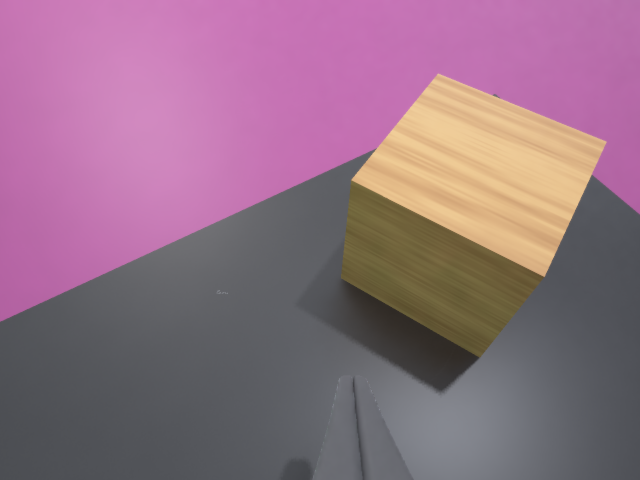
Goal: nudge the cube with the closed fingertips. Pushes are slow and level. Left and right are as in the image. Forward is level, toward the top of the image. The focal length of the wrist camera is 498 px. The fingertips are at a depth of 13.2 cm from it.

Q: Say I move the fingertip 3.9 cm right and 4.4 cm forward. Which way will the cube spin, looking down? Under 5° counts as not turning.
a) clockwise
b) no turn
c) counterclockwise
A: c
